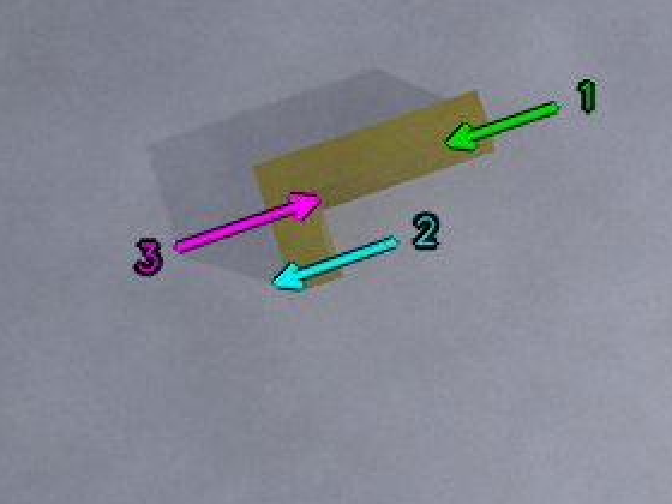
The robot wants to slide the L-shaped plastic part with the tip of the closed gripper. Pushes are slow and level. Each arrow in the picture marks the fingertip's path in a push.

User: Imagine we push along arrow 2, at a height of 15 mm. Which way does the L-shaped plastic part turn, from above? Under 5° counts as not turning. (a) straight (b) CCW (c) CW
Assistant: c
